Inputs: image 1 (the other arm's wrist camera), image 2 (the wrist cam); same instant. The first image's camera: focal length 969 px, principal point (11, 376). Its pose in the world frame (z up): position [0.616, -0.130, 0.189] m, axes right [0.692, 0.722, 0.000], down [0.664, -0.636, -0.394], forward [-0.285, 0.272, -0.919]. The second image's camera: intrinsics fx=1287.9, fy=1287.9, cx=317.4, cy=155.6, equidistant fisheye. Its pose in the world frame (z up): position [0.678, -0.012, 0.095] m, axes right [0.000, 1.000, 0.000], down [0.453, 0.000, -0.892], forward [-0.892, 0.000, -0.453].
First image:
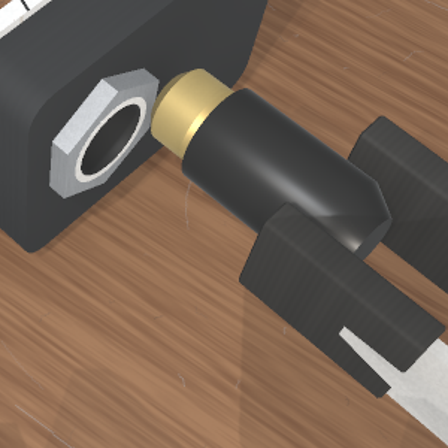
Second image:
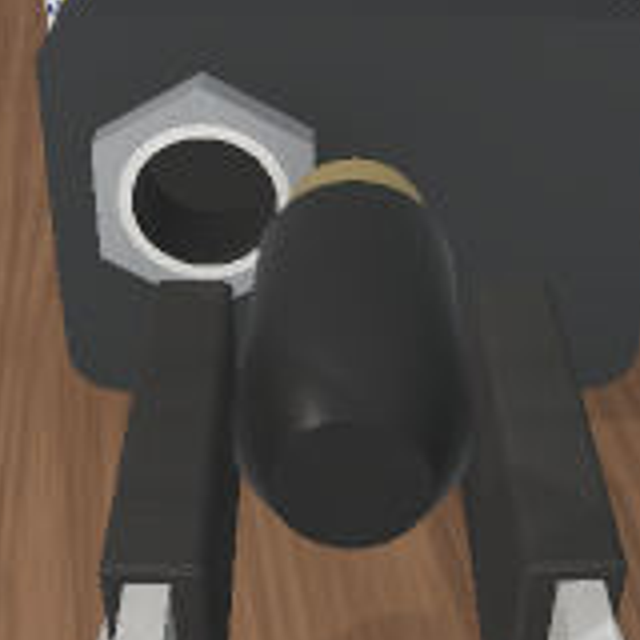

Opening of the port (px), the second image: (204, 203)
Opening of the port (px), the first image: (110, 140)
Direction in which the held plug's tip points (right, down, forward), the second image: [0.03, -0.39, 0.92]
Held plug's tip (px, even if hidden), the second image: (354, 215)
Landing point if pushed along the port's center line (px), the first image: (168, 96)
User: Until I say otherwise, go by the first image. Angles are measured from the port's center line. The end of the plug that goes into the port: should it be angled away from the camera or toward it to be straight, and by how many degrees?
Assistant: Toward the camera, 4.1°
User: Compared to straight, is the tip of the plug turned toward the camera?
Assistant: No
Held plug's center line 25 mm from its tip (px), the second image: (353, 317)
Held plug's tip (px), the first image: (170, 97)
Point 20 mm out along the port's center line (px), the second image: (190, 291)
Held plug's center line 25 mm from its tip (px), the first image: (256, 163)
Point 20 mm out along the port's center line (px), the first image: (179, 197)
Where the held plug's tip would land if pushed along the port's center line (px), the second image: (354, 213)
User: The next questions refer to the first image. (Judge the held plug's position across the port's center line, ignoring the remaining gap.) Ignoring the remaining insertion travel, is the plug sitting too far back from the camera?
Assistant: Yes.
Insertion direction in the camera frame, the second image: [0.00, -0.45, 0.89]
